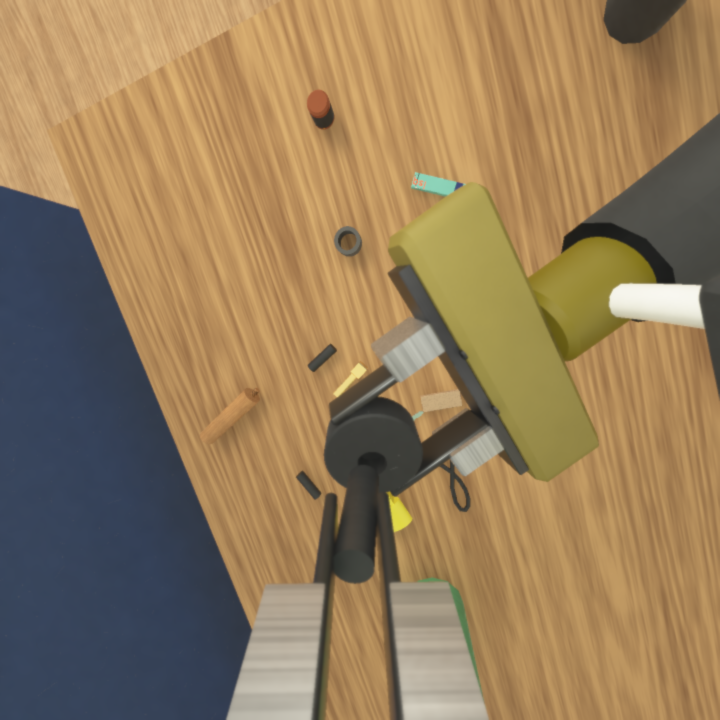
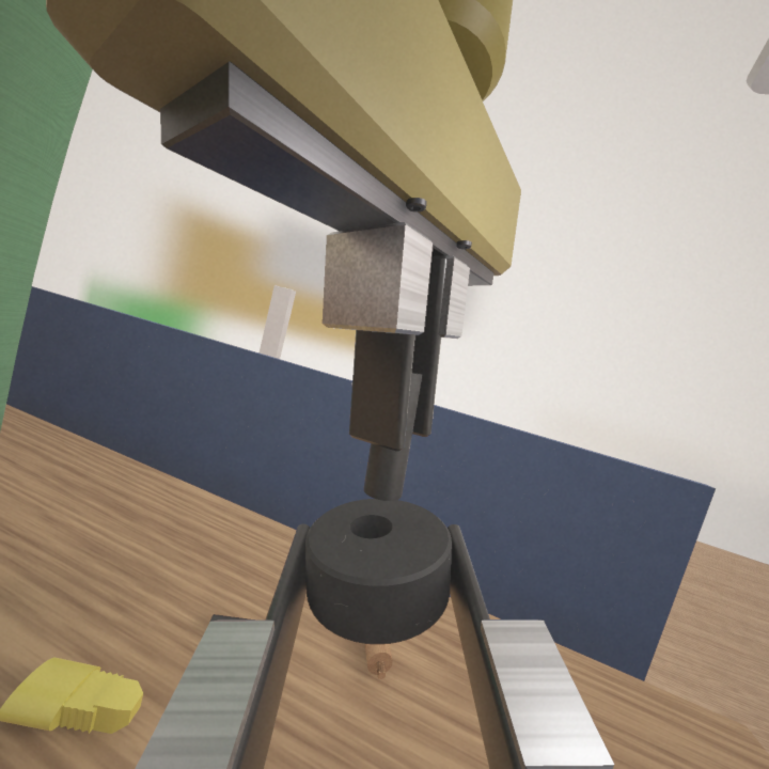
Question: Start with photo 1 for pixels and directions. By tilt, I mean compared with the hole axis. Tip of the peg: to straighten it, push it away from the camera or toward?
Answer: Toward
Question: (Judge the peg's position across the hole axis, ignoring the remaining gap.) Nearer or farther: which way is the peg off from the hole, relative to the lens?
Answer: Nearer
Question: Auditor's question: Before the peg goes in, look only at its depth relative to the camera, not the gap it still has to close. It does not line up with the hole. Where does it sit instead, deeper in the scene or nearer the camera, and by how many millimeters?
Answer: Nearer the camera, 2.0 mm
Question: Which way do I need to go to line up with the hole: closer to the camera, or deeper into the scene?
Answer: Deeper into the scene.
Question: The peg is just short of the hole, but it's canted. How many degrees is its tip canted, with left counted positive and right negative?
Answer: -6°
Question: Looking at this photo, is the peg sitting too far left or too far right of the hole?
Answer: It's sitting too far left.
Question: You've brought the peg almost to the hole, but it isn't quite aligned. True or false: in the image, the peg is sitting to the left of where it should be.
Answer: True
